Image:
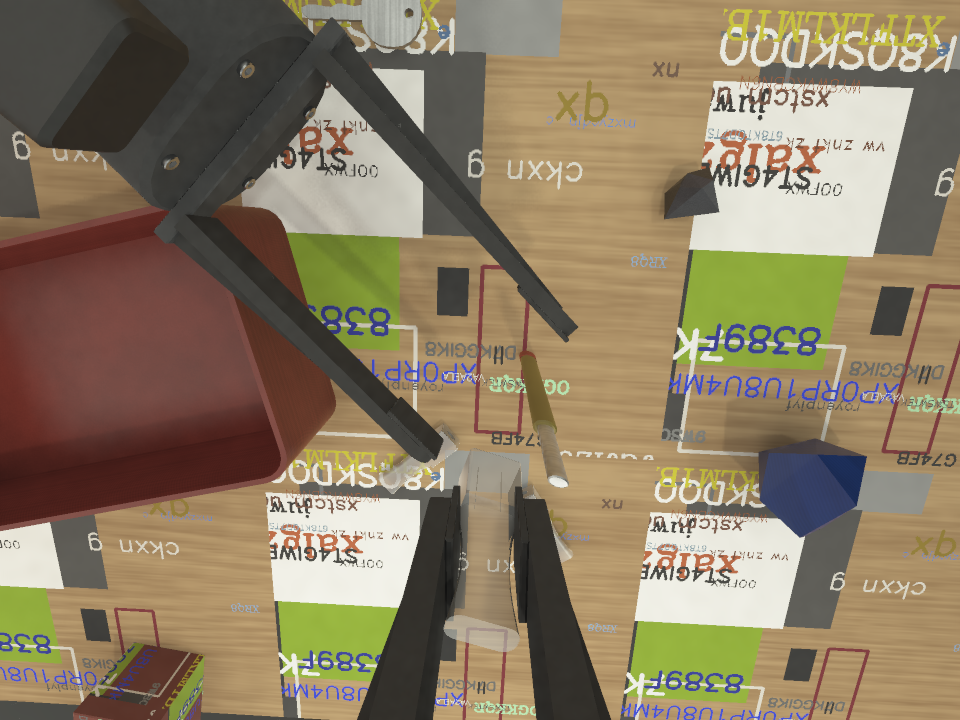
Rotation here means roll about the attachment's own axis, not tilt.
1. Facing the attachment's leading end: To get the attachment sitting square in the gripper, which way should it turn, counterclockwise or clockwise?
clockwise
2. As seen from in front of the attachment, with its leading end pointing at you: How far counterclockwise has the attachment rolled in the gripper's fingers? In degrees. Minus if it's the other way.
19
